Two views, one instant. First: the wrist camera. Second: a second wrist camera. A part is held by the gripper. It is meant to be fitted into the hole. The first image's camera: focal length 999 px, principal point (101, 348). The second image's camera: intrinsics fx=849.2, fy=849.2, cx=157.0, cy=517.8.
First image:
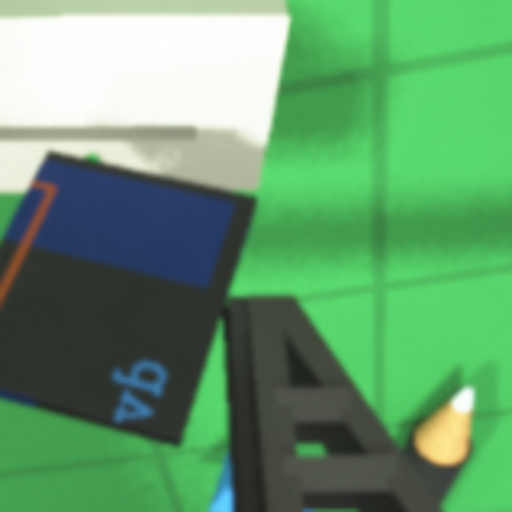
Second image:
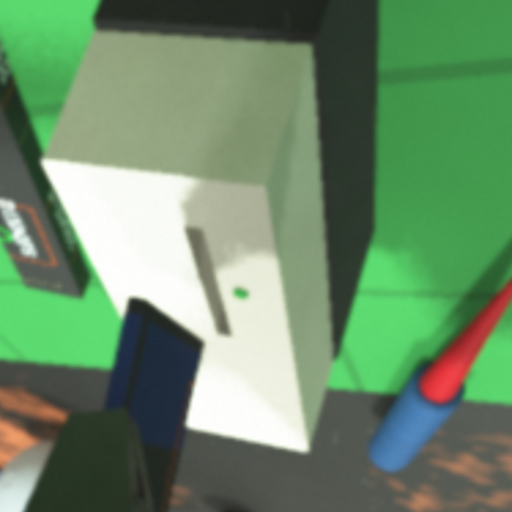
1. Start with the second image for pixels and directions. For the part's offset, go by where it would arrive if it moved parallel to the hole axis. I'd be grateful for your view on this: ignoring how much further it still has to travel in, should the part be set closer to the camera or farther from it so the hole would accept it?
farther

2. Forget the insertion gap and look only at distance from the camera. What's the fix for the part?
Move it away from the camera.

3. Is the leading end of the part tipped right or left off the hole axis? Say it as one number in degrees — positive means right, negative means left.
-6

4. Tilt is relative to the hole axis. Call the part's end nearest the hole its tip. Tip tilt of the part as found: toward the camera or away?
As found, the tip is tilted 18° toward the camera.

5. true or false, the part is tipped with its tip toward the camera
true

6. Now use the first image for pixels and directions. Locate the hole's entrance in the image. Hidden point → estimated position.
(91, 133)

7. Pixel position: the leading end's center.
(151, 178)

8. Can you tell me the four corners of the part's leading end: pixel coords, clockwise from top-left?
(48, 147), (258, 195), (256, 209), (48, 161)

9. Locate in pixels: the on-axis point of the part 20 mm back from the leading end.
(95, 312)

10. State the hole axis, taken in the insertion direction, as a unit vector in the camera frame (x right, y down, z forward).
[-0.01, -0.80, 0.60]

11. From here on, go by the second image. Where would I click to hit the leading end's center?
(171, 320)

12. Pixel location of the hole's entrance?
(210, 287)

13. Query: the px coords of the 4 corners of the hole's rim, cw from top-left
(182, 225), (202, 228), (233, 337), (216, 334)

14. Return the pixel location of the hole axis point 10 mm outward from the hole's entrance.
(186, 358)

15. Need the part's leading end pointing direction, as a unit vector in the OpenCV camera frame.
[0.22, -0.97, -0.08]

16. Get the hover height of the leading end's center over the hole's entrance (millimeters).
8.6

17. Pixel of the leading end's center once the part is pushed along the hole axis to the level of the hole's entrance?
(193, 255)

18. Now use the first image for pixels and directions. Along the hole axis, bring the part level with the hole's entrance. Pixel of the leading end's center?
(147, 126)
